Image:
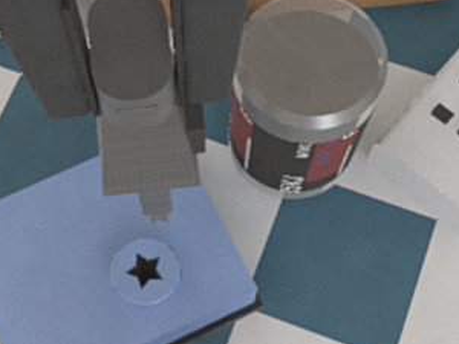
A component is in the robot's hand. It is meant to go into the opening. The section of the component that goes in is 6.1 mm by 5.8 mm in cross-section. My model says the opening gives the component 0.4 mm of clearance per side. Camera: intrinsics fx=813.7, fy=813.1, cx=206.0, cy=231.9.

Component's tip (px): [158, 212]
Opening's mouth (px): [145, 270]
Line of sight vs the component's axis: 19°
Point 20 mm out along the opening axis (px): [138, 245]
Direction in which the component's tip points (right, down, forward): [0.00, 0.30, 0.95]
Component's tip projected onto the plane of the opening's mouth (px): [161, 229]
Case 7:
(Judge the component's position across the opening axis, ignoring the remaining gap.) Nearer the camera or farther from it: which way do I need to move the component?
Nearer the camera.
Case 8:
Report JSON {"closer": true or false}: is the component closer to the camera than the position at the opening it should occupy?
{"closer": false}
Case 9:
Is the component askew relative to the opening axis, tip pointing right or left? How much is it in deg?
0°
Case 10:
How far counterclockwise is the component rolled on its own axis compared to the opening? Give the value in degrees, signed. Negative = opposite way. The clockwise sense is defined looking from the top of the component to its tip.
-19
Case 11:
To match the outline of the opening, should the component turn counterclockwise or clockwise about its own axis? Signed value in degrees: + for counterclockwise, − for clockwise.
19
